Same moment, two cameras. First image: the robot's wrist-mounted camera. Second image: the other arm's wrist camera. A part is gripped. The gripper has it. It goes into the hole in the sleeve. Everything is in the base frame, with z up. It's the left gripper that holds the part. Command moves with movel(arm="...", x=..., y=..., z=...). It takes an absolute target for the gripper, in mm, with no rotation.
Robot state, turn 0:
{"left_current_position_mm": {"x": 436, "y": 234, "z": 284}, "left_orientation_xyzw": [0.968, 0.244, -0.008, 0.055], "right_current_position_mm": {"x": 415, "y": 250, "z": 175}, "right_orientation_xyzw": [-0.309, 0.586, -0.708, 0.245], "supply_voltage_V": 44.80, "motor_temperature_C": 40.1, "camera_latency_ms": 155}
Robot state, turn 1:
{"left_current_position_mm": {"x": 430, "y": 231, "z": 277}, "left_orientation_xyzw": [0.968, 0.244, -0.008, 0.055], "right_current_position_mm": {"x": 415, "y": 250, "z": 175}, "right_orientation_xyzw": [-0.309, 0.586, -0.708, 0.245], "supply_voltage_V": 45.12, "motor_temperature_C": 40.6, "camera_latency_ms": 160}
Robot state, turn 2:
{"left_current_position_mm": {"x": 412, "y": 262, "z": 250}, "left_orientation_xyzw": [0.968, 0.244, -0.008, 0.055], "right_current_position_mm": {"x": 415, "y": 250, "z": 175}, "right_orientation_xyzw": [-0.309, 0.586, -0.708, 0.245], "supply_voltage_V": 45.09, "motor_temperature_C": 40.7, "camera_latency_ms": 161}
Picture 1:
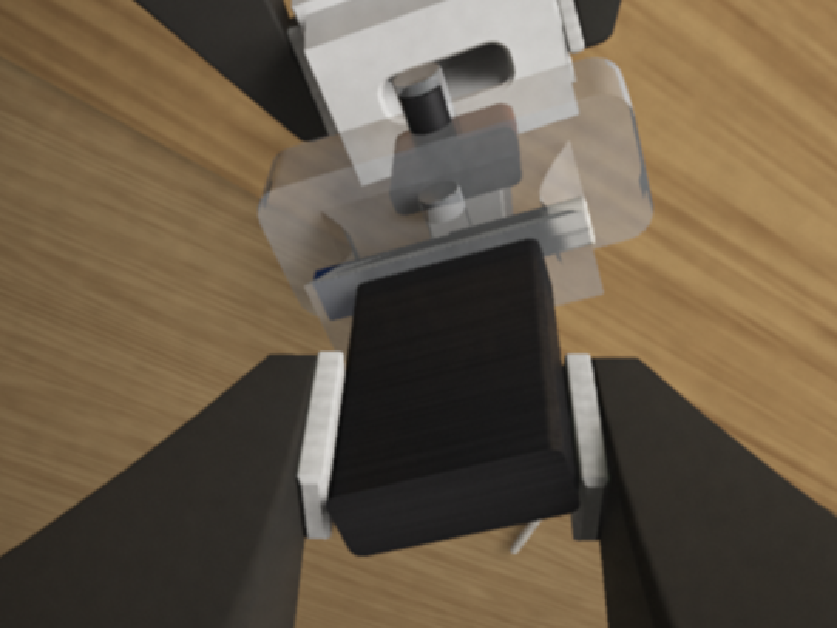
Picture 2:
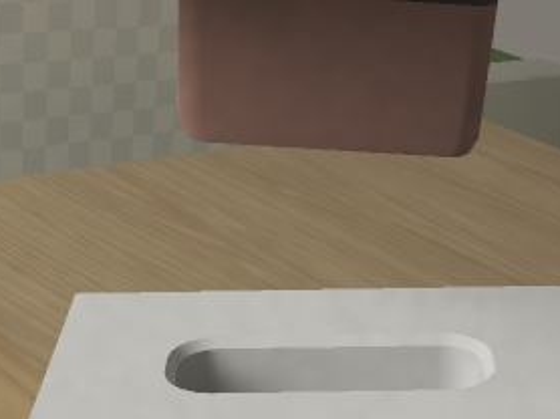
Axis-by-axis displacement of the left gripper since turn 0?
{"x": -24, "y": 28, "z": -34}
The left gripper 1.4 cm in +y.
movel(arm="left", x=412, y=276, z=250)
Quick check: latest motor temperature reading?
40.7 C
